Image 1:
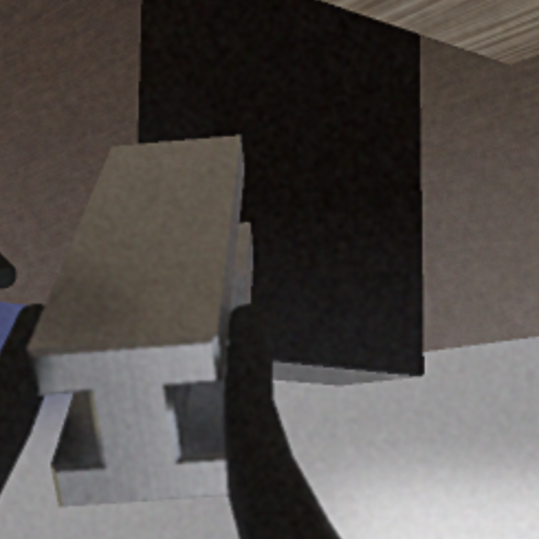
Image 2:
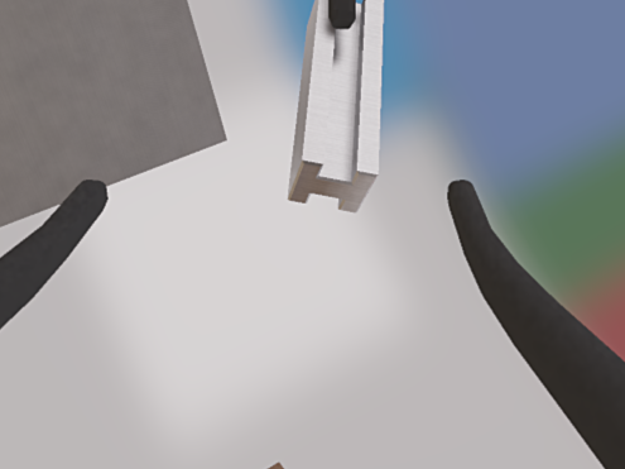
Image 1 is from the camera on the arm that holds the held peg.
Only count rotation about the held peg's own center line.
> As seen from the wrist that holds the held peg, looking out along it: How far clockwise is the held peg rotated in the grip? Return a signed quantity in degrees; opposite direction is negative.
-5
